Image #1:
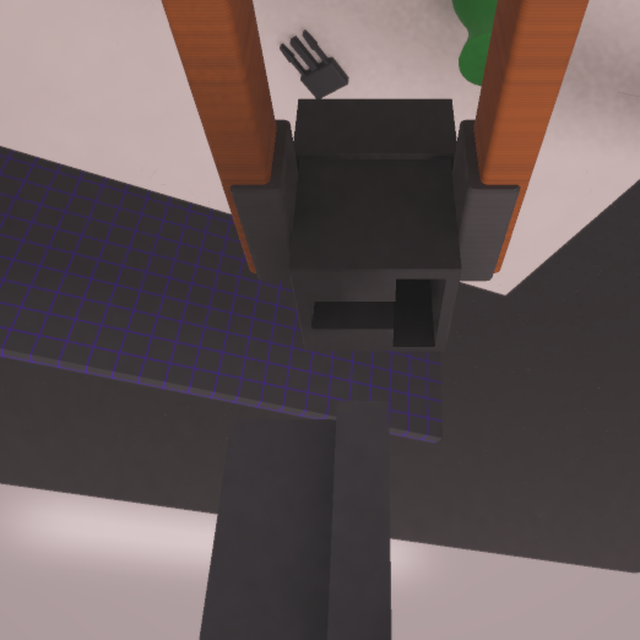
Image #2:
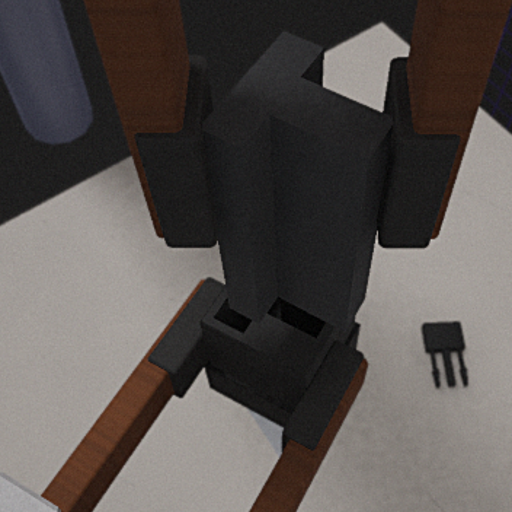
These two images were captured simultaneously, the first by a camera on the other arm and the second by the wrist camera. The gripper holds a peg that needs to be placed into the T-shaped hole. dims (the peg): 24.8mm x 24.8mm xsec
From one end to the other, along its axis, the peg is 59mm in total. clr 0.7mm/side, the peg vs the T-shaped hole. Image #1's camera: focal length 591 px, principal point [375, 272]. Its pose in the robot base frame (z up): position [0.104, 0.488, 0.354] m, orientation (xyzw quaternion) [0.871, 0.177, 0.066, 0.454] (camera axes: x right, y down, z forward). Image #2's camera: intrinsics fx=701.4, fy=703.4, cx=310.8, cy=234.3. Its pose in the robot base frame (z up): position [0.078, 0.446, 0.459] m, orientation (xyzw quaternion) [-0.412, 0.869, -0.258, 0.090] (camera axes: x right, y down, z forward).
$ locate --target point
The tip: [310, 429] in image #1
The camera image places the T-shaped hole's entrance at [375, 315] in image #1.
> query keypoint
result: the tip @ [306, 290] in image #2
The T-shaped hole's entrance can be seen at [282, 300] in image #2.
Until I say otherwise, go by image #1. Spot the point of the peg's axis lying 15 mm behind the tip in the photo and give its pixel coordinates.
[304, 525]
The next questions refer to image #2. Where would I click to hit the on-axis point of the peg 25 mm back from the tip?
[308, 228]
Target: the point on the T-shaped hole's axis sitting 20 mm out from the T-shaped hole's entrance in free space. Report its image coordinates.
[280, 261]
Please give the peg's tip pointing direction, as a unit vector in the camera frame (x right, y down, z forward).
[-0.02, 0.54, 0.84]
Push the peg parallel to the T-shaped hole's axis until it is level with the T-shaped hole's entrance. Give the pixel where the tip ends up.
[305, 339]
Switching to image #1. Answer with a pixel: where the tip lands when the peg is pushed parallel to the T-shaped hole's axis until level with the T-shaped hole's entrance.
[319, 297]
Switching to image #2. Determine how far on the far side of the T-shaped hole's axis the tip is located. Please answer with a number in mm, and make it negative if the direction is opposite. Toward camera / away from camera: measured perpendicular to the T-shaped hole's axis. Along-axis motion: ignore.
-11
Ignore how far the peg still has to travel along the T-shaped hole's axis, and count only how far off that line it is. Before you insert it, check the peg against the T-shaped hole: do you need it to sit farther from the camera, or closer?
Farther
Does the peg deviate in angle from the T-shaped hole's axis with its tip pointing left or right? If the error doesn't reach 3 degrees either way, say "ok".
ok
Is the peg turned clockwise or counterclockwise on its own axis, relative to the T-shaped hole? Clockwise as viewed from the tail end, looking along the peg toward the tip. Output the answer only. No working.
Clockwise
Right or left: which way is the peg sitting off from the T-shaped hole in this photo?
right
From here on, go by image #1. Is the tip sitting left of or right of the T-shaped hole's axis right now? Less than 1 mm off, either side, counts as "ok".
Left
